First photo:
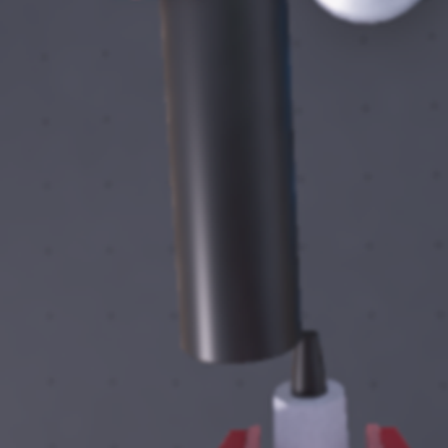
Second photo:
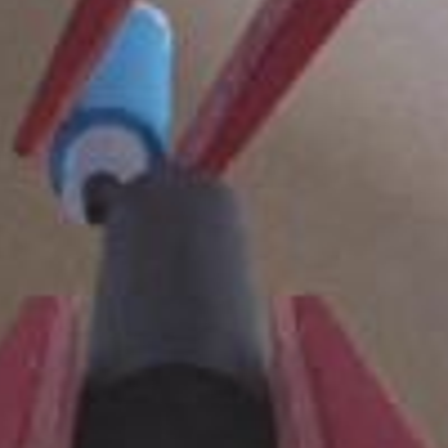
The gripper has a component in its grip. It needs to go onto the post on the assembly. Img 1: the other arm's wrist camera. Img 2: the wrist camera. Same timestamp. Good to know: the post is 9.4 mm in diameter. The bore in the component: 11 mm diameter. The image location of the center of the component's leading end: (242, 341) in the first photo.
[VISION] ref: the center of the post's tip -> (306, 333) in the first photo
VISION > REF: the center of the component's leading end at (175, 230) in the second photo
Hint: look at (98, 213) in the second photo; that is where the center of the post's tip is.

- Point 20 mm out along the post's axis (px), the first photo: (300, 168)
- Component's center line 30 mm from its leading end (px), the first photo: (228, 84)
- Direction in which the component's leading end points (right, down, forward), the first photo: [0.04, 0.99, 0.15]
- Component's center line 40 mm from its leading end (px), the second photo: (174, 394)
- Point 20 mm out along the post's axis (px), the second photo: (86, 279)
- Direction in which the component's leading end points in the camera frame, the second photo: [-0.03, -0.07, 1.00]
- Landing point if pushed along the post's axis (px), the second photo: (175, 230)
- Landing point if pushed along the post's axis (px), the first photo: (242, 343)
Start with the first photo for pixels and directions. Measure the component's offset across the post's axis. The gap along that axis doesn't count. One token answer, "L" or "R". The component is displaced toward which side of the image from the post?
L
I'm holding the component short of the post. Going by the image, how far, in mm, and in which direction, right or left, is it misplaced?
8 mm, left
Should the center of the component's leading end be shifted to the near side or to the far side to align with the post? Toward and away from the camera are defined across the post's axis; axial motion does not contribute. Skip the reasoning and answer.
Far side
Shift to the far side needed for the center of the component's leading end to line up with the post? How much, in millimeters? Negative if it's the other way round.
2
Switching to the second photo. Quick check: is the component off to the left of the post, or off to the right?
It's off to the right.
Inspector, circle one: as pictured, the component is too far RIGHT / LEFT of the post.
Right
